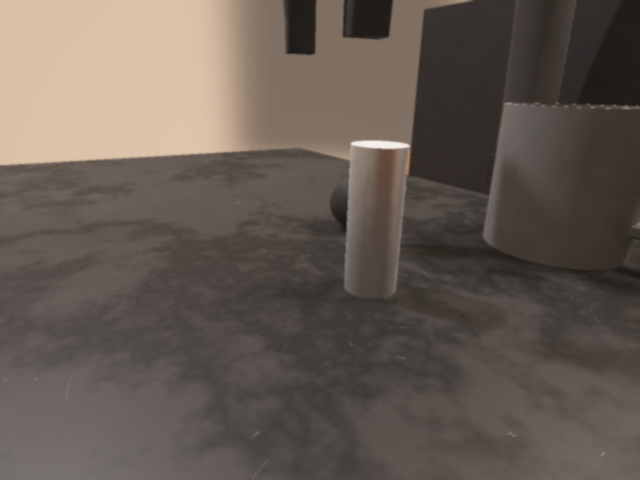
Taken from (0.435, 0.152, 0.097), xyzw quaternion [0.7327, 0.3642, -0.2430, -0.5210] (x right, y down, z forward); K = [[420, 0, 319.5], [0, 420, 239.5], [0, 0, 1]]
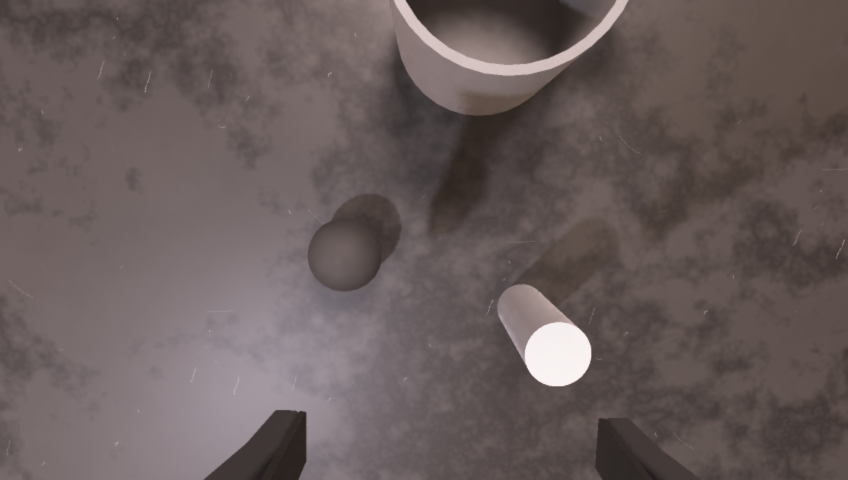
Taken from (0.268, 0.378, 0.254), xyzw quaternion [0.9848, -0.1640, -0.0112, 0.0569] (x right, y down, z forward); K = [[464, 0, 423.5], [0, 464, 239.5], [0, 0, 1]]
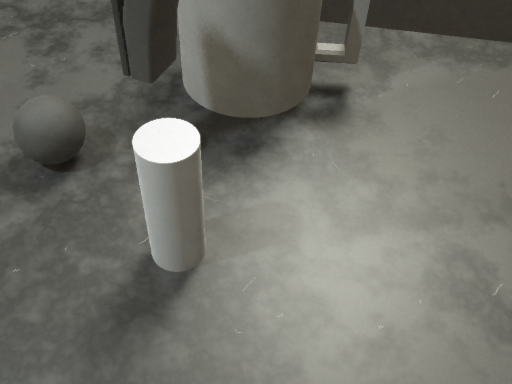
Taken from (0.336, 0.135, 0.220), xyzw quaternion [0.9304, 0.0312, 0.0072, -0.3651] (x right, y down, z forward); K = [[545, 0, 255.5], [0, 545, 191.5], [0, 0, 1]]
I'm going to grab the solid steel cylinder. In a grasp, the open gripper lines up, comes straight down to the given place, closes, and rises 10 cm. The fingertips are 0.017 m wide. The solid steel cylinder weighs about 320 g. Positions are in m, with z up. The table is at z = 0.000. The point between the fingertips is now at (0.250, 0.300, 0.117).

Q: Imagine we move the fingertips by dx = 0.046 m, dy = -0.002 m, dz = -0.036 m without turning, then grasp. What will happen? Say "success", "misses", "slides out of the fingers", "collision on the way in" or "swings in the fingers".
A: misses

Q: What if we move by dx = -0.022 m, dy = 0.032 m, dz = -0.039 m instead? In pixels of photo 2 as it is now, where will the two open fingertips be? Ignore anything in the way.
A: (250, 327) and (482, 333)
